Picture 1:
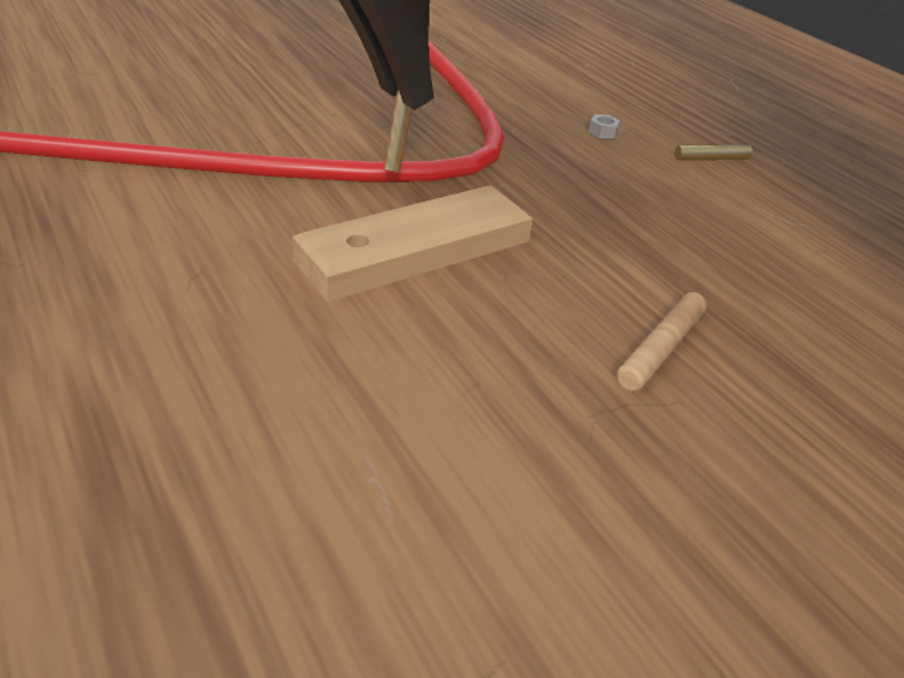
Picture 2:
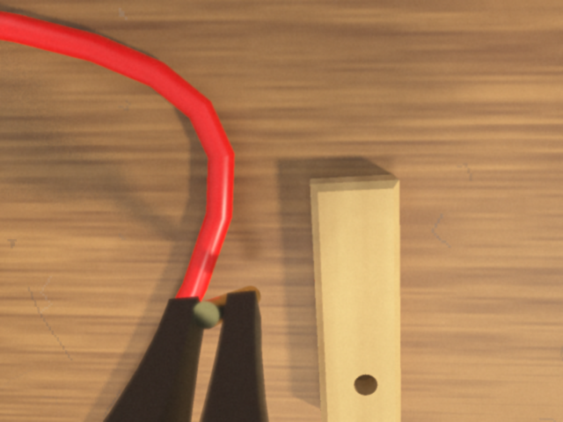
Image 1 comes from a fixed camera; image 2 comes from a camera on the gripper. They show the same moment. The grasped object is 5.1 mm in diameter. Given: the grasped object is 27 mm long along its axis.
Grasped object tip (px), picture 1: [392, 169]
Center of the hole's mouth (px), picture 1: [357, 241]
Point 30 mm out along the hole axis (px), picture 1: [359, 132]
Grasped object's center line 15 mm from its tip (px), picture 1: [401, 117]
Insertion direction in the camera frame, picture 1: [-0.09, 0.77, 0.63]
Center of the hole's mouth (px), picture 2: [365, 384]
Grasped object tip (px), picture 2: [250, 296]
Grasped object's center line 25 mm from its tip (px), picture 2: [210, 313]
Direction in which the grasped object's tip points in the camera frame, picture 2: [0.24, 0.04, 0.97]
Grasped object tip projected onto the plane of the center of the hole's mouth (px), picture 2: [251, 293]
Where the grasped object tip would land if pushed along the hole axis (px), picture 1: [391, 175]

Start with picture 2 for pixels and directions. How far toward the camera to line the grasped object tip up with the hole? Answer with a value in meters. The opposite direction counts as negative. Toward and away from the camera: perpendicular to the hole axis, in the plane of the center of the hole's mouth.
-0.0247

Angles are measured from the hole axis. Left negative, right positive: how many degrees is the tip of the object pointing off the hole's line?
11°

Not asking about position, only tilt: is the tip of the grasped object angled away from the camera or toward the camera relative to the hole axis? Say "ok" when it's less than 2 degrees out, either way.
Away

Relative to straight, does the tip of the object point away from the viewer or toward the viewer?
away

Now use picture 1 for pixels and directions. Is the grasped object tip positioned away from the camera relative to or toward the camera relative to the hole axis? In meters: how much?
Away, 0.0359 m

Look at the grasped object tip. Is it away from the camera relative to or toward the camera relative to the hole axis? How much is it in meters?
Away, 0.0359 m
